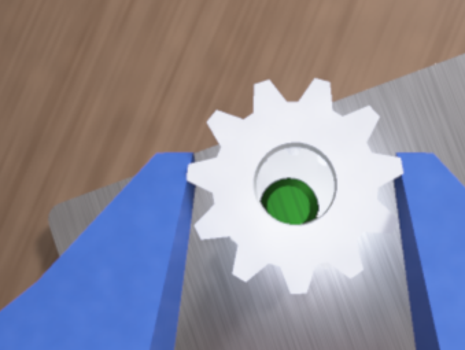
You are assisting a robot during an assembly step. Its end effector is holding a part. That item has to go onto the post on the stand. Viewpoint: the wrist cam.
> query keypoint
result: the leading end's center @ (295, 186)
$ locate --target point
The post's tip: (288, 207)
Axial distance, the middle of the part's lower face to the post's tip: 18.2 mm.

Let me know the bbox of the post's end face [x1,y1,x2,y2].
[267, 186, 309, 228]
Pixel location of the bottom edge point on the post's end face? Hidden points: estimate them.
(288, 228)
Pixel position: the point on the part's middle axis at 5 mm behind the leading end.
(295, 184)
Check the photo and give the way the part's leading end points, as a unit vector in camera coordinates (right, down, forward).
[0.00, 0.05, 1.00]
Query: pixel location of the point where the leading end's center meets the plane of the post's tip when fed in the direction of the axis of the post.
(298, 190)
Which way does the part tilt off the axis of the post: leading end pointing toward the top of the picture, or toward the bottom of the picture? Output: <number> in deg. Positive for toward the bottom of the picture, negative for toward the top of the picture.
0
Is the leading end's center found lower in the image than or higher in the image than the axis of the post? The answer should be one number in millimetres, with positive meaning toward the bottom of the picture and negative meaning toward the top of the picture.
-3.3
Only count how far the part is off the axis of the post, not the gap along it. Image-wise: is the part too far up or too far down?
Too far up
